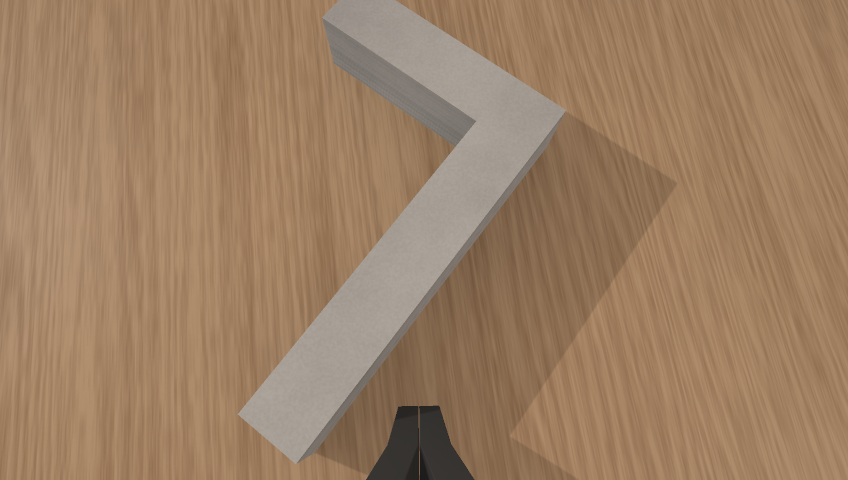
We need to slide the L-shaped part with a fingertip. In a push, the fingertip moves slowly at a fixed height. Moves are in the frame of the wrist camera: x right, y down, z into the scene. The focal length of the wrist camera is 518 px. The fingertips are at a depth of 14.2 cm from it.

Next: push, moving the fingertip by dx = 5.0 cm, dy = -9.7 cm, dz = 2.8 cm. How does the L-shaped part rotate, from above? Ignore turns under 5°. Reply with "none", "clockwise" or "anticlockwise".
none

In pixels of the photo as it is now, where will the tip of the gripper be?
[573, 100]

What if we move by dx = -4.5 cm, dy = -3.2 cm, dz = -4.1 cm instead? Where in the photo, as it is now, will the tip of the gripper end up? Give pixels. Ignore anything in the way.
[186, 335]
